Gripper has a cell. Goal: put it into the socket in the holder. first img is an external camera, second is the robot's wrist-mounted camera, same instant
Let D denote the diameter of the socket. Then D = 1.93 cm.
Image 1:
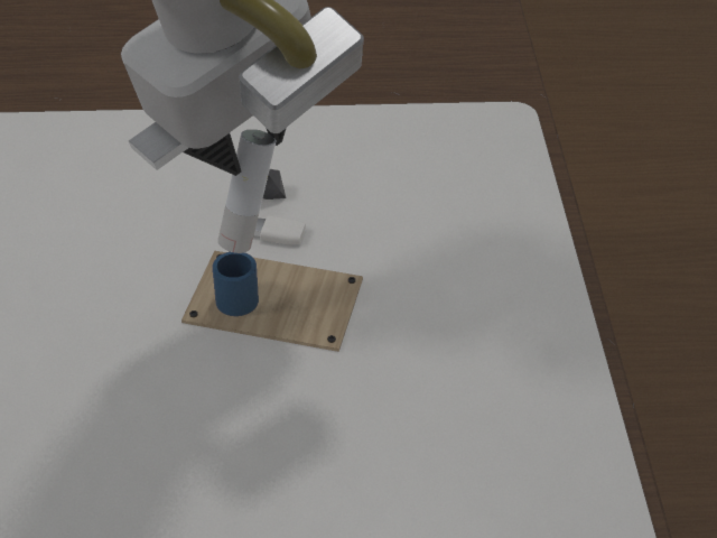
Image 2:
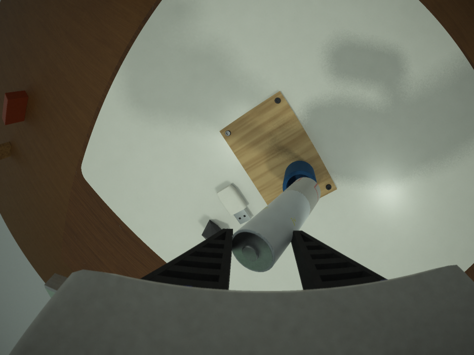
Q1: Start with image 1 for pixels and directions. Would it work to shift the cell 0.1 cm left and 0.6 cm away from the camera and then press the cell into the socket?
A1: No. Swing the cell's rear end 15 degrees left and 11 degrees towards the camera, pivoting on its tip. Then make that move, and slide it straight in.
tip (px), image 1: (234,244)
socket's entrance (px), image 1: (234,265)
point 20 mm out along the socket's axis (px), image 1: (232,238)
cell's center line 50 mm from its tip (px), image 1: (252,162)
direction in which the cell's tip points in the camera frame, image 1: [-0.24, 0.83, 0.50]
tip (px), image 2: (306,191)
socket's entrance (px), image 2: (300,187)
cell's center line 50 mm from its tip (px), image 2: (269,232)
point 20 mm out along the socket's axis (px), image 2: (300,199)
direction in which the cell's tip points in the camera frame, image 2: [0.55, -0.27, 0.79]
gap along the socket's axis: 2.2 cm
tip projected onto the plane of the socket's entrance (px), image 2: (305,180)
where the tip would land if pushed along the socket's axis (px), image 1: (236,273)

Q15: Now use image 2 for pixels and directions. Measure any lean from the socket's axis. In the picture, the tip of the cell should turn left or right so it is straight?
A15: left

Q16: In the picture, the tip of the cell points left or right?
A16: right
